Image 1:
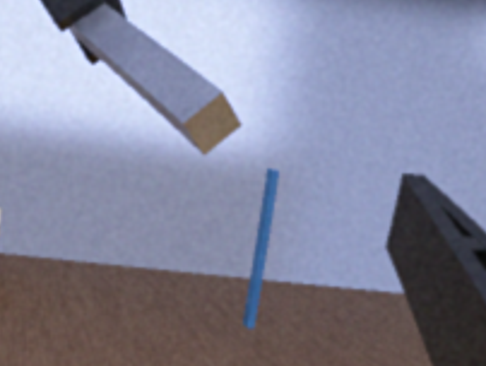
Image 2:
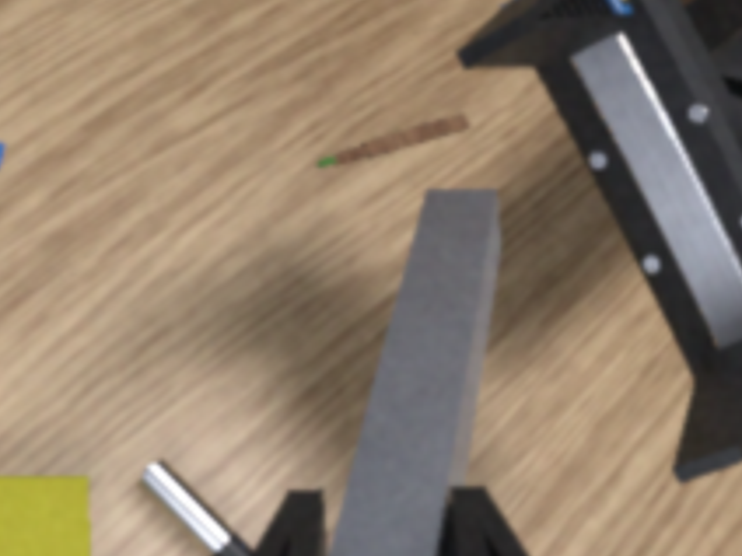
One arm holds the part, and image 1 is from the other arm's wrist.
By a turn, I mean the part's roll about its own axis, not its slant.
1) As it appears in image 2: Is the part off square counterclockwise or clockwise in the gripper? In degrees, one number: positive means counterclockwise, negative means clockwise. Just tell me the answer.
6
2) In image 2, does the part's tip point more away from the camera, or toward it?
Away
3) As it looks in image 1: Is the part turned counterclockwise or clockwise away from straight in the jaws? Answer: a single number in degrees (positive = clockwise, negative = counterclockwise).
6
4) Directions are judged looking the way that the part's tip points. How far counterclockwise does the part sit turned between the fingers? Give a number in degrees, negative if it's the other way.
6
